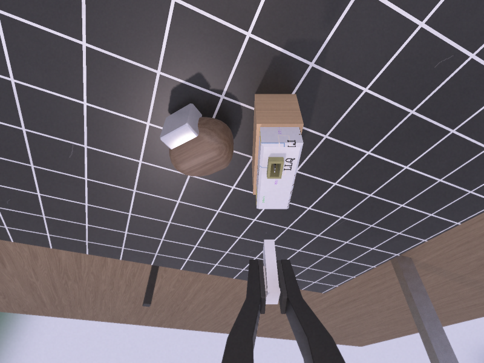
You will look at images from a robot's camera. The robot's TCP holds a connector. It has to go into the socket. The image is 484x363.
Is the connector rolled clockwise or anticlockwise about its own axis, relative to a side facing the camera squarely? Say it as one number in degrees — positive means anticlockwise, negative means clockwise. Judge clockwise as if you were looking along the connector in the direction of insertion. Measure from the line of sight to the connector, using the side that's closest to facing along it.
-7
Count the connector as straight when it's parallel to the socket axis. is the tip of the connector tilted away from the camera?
yes
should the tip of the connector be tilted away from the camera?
no
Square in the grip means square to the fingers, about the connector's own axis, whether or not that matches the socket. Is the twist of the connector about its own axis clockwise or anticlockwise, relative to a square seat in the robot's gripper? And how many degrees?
0°
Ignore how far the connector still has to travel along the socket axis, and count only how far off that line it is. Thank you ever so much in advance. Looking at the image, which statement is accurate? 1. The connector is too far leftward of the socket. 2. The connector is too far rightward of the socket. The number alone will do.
1
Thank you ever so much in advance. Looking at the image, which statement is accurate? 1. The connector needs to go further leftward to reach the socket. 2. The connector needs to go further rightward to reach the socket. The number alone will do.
2
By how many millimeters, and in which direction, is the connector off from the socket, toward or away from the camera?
10 mm away from the camera
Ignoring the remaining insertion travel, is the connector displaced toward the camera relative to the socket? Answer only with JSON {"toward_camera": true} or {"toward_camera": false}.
{"toward_camera": false}
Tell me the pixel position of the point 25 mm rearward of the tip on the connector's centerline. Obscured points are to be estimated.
(271, 289)
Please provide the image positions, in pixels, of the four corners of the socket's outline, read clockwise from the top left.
(271, 163), (281, 163), (278, 176), (269, 176)
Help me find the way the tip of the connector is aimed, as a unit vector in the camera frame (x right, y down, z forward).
[0.00, -0.69, 0.72]
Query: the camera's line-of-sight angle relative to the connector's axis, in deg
57°
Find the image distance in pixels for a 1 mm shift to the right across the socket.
1.6
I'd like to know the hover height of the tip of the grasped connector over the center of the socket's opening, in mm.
47 mm
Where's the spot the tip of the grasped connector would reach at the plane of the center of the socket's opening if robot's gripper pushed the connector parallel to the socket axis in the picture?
(263, 181)
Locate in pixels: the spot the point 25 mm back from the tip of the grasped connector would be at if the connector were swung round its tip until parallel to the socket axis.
(271, 291)
